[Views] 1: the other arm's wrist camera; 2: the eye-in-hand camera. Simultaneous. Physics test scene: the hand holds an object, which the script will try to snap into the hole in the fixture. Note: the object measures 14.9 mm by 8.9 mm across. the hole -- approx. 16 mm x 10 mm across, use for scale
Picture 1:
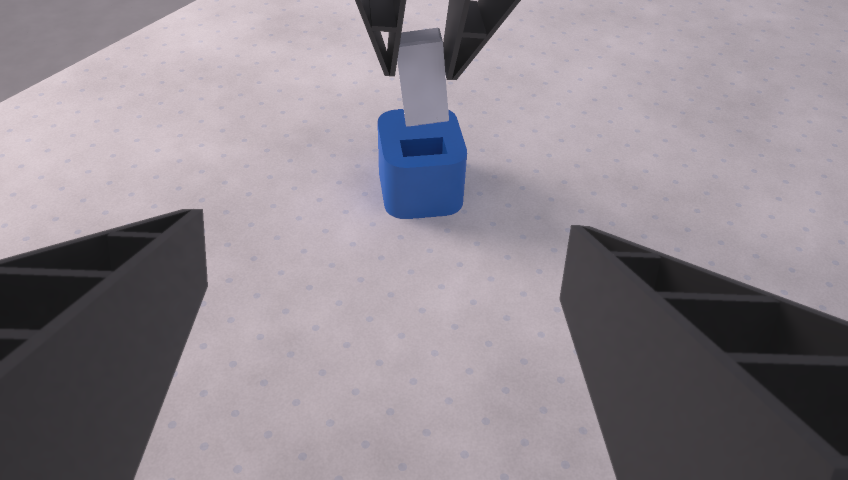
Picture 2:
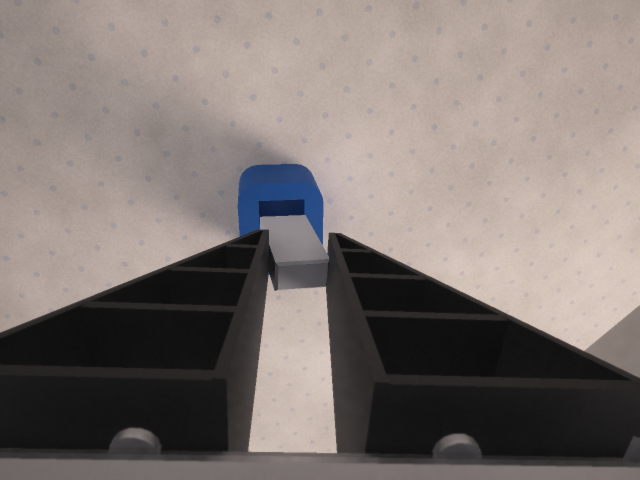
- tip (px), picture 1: [426, 118]
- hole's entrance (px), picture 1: [423, 146]
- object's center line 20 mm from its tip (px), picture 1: [421, 66]
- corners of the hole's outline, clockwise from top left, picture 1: [399, 140], [443, 137], [447, 153], [403, 157]
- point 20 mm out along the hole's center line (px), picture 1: [424, 99]
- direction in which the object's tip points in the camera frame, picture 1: [0.10, 0.73, 0.68]
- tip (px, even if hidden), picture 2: [282, 227]
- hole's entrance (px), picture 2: [281, 213]
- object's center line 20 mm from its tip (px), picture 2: [294, 256]
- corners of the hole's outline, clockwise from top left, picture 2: [258, 201], [304, 199], [304, 225], [259, 227]
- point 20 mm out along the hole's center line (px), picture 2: [286, 236]
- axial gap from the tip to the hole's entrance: 12 mm
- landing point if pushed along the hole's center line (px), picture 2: [279, 213]
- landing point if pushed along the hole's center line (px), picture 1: [425, 146]
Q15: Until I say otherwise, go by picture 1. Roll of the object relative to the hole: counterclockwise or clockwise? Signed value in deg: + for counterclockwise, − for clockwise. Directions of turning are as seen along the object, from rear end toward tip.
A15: -3
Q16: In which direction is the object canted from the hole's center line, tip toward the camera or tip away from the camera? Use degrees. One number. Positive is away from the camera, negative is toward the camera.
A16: -1
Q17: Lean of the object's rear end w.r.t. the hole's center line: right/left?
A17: left
